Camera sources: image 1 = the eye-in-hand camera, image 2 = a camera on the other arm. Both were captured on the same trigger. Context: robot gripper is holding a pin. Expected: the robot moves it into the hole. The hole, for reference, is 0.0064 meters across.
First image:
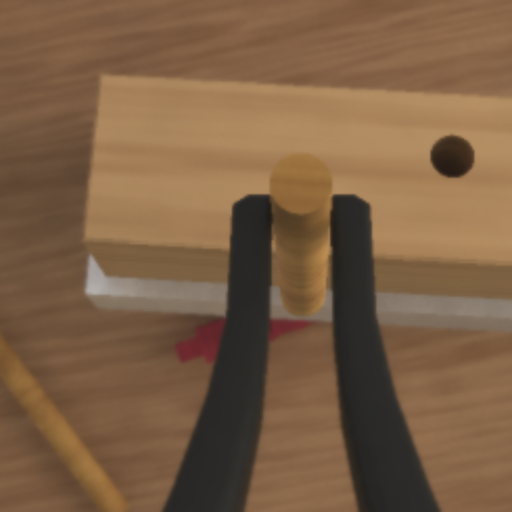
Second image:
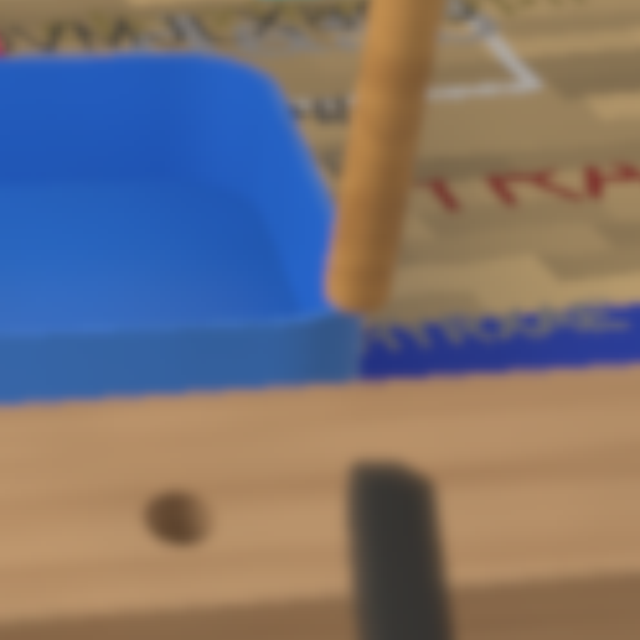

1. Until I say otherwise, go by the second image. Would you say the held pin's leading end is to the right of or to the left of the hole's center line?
Right
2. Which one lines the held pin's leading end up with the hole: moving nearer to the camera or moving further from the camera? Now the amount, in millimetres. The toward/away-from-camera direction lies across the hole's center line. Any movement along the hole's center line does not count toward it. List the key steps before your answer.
The second image: leading end at [357, 290], hole at [179, 518]
The first image: leading end at [302, 294], hole at [452, 156]
Let g be the gap along the axis, d the offset away from the second image's camera, and s the offset to the right in the second image
s ≈ 12.5 mm
In the second image it looks 22.7 mm out along the axis: 0.69 g + 0.73 d - 0.02 s = 22.7
In the first image it looks -24.6 mm out along the axis: 0.29 g - 0.96 d + 0.02 s = -24.6
Solving: g = 4.5 mm, d = 27.2 mm
=> Nearer, 27.2 mm
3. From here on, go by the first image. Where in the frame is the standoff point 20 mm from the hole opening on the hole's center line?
[467, 114]
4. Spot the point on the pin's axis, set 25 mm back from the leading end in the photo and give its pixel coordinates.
[302, 256]
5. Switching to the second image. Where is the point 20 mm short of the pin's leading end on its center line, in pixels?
[387, 122]
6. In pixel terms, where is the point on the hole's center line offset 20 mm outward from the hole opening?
[201, 352]
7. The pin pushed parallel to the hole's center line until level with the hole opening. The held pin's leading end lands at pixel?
[350, 327]
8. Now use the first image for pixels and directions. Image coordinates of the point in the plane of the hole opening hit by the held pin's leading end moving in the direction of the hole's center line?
[302, 300]
